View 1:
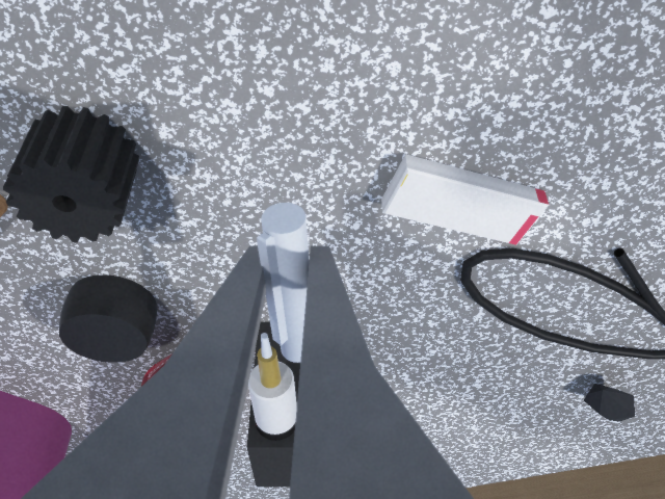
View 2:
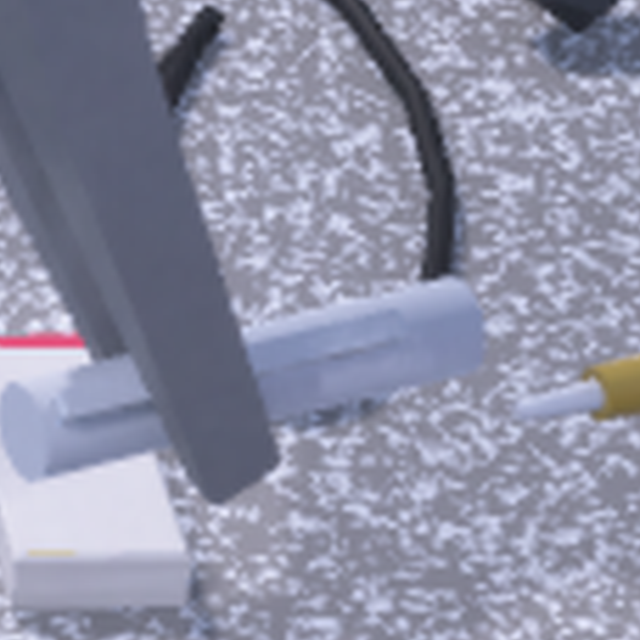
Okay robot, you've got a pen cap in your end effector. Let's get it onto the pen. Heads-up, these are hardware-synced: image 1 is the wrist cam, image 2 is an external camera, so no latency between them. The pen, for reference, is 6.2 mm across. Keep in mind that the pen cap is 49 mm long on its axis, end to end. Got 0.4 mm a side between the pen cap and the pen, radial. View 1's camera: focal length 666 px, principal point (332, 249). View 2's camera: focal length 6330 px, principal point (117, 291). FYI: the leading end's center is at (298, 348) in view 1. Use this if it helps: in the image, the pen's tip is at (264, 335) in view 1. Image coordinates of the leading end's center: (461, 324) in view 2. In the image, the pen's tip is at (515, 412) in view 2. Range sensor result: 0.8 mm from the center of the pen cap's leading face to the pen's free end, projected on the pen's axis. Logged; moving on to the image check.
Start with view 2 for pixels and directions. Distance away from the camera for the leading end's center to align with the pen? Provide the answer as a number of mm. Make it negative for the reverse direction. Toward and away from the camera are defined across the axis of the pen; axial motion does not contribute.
-5

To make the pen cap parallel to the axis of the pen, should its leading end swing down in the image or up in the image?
down

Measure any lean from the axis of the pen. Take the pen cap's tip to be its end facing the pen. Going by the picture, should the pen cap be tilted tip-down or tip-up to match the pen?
tip-down

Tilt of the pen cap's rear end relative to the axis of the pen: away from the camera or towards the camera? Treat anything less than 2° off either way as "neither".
neither

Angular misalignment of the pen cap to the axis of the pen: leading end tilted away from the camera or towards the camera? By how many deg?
0°
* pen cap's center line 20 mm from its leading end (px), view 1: (293, 301)
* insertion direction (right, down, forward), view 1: [0.01, 0.67, 0.75]
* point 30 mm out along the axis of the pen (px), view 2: (248, 471)
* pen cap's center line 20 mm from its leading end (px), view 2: (287, 367)
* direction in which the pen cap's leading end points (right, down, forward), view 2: [0.86, -0.20, 0.46]
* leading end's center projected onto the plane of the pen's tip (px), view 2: (468, 323)
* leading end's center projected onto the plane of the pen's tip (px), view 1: (298, 349)

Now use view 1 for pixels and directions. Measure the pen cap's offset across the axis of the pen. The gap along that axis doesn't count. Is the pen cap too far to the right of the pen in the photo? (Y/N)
Y

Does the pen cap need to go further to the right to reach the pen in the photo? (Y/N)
N
